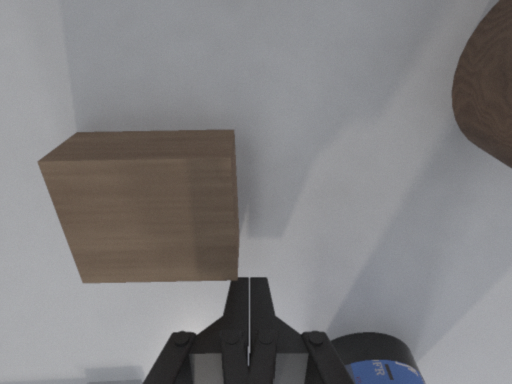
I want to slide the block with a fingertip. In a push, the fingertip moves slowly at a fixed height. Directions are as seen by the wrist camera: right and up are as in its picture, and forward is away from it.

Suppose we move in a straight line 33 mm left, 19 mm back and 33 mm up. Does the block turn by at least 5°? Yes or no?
No
